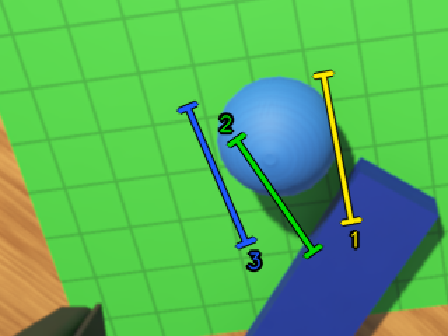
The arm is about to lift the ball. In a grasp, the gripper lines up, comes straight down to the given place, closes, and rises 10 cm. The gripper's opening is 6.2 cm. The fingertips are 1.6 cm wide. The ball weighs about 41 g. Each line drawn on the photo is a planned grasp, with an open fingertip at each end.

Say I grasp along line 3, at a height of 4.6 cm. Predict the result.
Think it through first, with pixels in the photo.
Open fingertips: (187, 107) and (246, 242)
Way in: clear.
Between the pads: nothing. They close 0.1 cm short of it.
Answer: The fingers miss it, and close on air.
